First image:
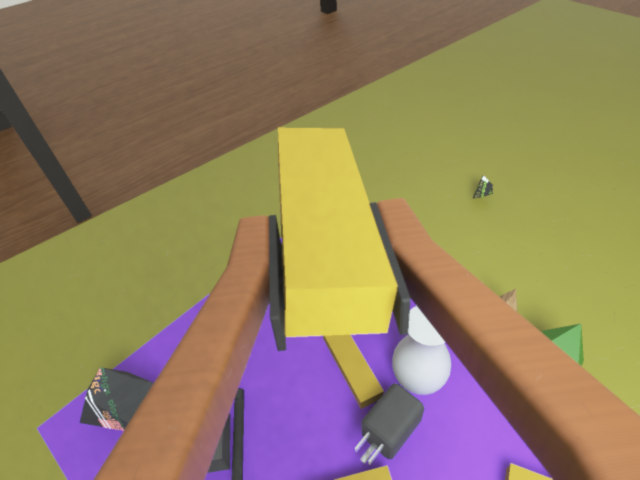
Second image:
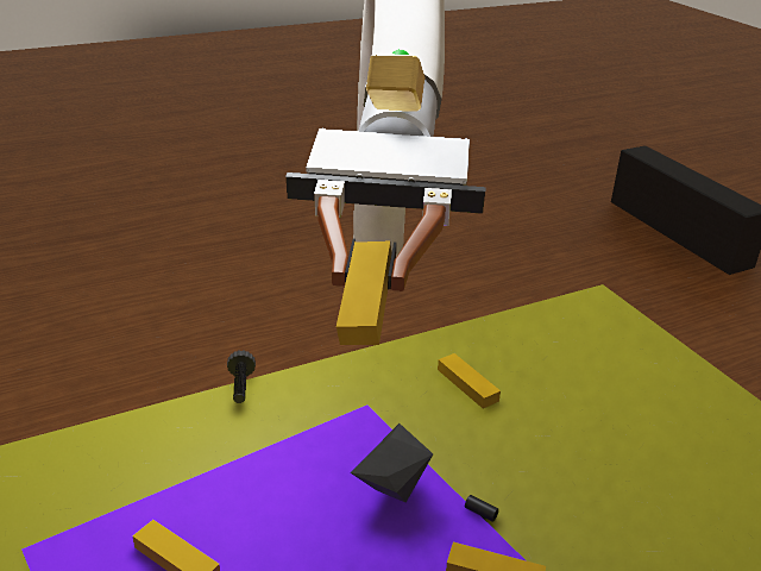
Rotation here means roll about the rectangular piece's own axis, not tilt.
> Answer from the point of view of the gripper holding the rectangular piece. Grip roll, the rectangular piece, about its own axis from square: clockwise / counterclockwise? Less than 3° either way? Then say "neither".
clockwise
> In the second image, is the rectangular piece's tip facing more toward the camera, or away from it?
toward
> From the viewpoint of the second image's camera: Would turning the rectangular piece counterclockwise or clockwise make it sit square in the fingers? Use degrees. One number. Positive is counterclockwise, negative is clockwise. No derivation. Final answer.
-8
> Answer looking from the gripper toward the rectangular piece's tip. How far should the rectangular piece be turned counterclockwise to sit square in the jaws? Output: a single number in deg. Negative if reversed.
8
